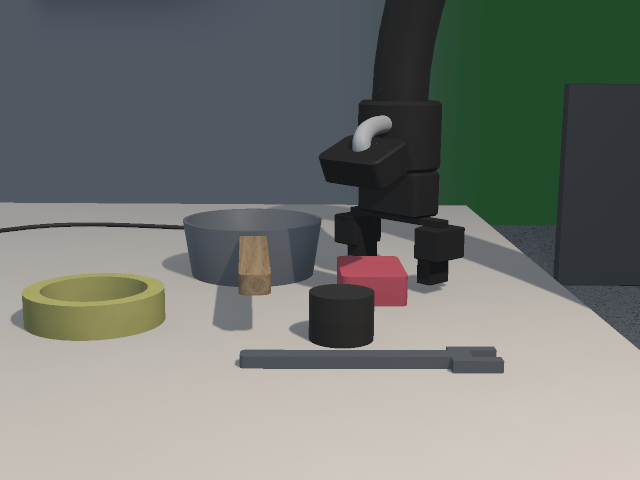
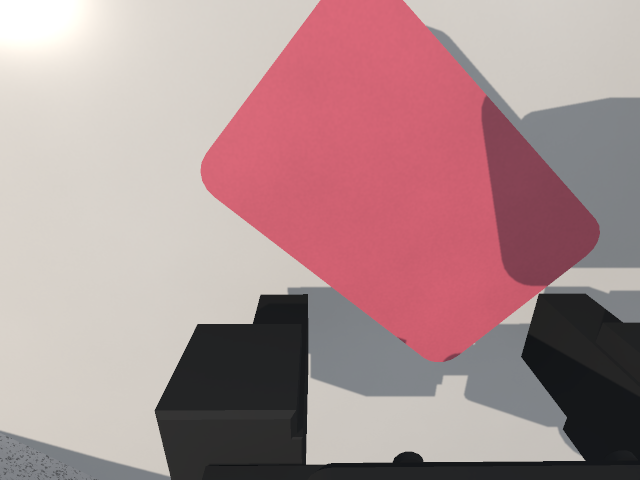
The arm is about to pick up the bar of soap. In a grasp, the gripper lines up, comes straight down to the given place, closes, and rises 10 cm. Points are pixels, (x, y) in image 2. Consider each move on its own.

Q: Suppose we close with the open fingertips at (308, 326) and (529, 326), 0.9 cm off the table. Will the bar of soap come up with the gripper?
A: No.

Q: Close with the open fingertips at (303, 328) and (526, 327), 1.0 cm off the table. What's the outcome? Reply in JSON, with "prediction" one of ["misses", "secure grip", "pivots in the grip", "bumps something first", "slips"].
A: {"prediction": "slips"}

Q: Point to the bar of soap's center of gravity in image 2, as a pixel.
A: (397, 193)

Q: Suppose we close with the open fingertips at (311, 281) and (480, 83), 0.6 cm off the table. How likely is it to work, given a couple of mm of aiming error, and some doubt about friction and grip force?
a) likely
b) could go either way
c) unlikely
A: a

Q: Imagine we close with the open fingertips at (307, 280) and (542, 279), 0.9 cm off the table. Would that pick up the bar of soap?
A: No

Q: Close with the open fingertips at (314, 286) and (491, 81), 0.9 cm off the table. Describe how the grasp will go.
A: It's held firmly, and lifts cleanly.

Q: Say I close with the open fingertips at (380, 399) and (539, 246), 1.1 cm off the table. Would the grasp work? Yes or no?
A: No
